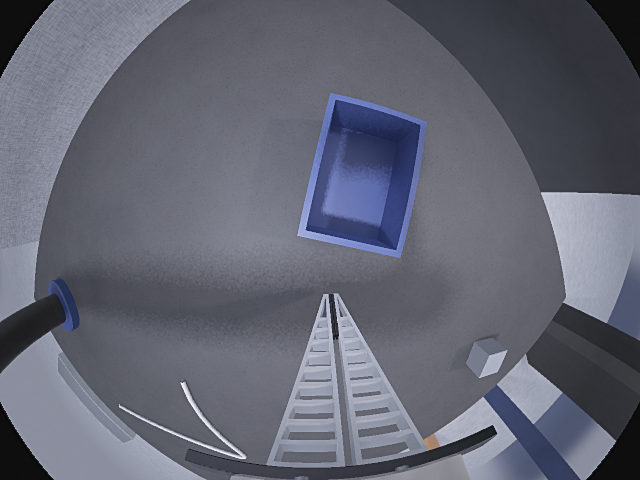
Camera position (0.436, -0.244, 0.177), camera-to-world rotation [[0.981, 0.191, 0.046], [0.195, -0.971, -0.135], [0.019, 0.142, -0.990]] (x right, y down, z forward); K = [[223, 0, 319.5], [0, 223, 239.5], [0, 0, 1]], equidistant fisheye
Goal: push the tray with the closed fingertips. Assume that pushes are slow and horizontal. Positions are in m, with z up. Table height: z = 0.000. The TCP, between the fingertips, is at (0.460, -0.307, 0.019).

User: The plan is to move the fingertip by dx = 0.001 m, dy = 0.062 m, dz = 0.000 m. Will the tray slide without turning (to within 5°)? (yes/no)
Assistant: yes

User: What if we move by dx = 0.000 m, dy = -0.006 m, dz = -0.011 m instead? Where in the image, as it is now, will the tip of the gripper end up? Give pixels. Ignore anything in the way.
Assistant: (328, 297)

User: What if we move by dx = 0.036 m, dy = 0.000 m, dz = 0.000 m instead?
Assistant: (375, 303)
